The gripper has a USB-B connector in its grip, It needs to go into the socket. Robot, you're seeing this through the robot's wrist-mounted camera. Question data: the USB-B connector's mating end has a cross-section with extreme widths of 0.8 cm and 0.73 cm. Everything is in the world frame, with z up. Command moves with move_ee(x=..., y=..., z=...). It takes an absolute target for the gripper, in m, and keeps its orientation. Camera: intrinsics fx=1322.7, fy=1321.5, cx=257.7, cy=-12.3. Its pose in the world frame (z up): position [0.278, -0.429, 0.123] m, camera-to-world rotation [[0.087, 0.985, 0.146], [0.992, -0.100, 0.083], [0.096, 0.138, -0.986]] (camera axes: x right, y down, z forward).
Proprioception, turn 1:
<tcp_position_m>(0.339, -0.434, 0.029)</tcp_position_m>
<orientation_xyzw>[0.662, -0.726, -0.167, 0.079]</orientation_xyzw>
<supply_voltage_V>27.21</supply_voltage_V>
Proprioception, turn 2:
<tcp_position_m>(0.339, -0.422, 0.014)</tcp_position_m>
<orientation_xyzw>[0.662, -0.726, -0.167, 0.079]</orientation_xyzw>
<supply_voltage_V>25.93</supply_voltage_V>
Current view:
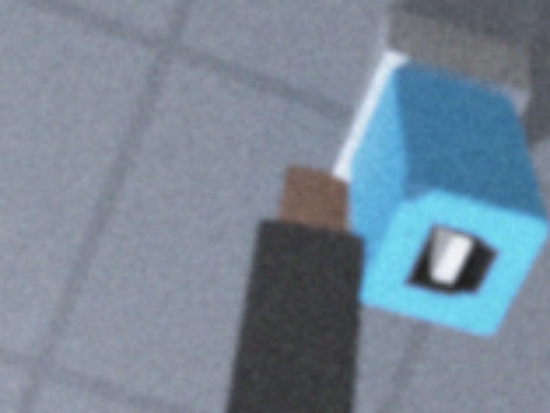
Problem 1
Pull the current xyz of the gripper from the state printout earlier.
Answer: (0.339, -0.422, 0.014)

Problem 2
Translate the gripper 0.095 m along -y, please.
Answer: move_ee(x=0.339, y=-0.517, z=0.014)
